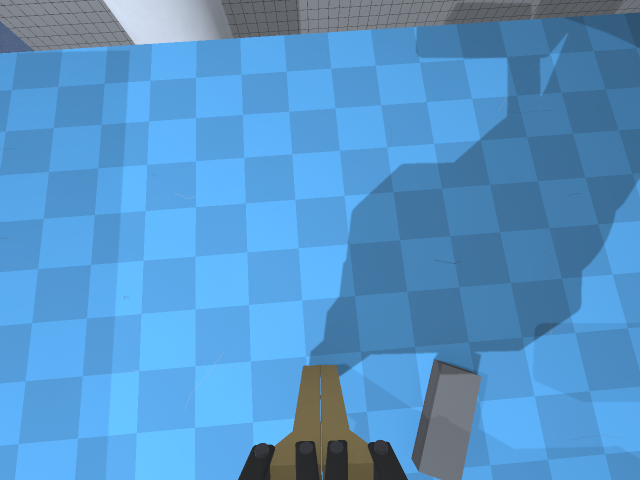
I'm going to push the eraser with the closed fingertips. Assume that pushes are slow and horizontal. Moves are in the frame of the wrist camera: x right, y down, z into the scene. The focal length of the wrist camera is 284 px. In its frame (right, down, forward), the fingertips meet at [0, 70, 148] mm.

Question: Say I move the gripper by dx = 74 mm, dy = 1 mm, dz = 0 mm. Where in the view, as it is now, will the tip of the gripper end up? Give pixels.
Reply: [462, 376]

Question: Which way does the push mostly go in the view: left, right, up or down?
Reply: right

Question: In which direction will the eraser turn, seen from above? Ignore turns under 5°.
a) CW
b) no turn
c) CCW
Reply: a

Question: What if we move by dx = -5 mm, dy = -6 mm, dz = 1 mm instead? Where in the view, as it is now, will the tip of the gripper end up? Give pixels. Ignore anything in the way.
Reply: [311, 361]
